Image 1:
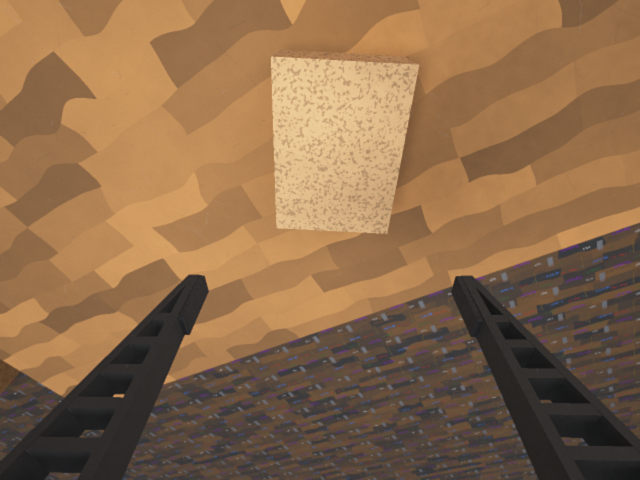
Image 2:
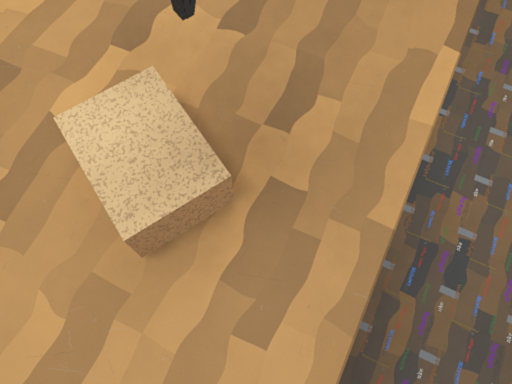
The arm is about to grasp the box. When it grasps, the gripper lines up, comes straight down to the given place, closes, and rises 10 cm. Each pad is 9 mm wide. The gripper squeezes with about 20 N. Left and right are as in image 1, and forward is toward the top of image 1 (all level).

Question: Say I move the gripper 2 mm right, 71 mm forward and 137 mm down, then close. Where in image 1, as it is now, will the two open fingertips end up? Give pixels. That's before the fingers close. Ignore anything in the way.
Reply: (254, 58) and (414, 56)

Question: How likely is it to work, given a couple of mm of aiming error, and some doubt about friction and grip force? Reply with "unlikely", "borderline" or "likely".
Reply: borderline
